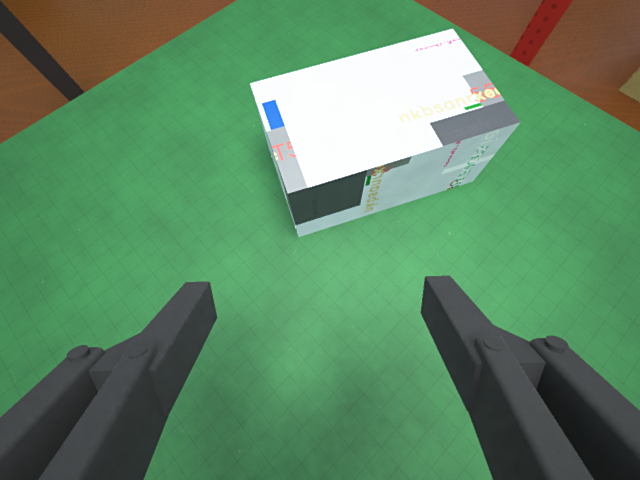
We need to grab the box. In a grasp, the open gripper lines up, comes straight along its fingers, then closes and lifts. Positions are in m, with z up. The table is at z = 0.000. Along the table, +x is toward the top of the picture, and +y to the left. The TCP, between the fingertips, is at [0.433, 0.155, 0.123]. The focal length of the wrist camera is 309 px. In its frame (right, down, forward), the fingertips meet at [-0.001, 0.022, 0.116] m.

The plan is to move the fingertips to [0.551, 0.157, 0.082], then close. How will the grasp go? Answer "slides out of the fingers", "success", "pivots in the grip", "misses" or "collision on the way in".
misses

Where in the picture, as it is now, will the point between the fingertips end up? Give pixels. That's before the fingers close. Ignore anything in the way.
[317, 123]

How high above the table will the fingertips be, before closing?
0.082 m

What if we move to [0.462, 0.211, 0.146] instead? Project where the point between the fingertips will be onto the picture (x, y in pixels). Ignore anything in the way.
[151, 202]

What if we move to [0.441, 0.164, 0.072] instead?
[303, 300]

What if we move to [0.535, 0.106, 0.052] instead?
[391, 170]

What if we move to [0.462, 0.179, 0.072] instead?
[277, 263]
